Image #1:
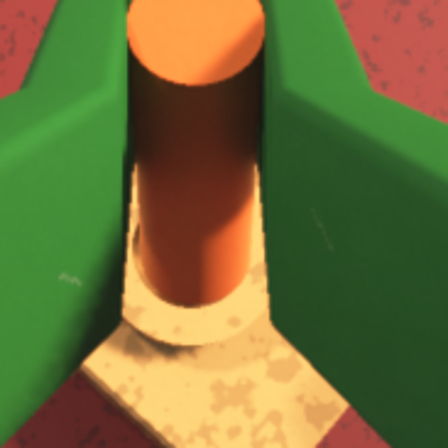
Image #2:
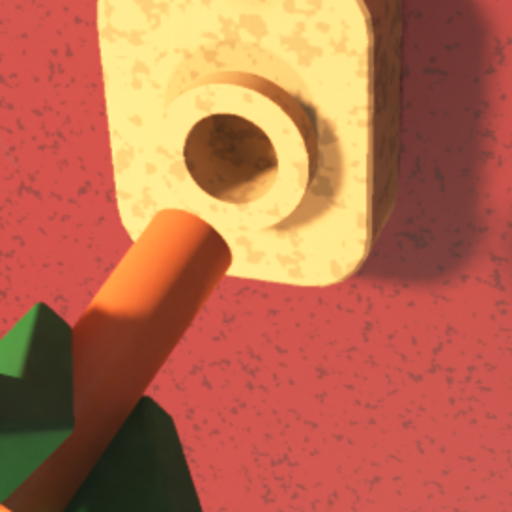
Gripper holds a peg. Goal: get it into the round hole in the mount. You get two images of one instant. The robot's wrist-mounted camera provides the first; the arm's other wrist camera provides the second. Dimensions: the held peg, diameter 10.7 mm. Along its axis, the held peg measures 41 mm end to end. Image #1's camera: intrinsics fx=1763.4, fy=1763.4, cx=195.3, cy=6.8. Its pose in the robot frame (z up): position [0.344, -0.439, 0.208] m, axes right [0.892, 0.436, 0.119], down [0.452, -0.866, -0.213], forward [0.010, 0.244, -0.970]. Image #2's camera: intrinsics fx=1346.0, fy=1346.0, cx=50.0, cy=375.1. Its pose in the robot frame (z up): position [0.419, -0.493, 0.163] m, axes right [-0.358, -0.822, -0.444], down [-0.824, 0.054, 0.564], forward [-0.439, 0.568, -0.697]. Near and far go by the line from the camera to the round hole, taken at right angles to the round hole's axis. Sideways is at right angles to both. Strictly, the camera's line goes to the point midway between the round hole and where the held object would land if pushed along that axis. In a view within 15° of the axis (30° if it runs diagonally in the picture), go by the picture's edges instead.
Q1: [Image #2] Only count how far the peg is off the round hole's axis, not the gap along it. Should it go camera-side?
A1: No.
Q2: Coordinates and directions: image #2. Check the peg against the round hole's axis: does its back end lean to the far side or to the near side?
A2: far side
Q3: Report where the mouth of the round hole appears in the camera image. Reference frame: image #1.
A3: (191, 248)
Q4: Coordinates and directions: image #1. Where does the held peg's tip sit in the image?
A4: (195, 253)
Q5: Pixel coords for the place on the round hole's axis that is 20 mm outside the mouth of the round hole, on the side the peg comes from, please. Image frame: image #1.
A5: (215, 231)
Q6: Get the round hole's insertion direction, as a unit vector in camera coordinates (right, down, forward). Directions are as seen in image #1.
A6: [-0.12, 0.21, 0.97]
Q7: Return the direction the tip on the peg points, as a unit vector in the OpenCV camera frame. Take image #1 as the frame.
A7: [0.00, 0.55, 0.84]
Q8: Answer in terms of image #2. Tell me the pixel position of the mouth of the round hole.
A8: (230, 159)
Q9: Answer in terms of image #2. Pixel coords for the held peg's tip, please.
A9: (192, 241)
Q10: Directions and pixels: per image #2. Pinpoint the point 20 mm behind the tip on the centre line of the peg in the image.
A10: (101, 369)
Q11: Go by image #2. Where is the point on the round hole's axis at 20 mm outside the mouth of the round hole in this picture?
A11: (170, 236)
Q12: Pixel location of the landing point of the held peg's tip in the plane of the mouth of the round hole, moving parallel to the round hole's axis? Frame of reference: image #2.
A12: (251, 161)
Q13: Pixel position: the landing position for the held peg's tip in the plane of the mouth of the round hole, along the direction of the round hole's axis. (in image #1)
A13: (173, 268)
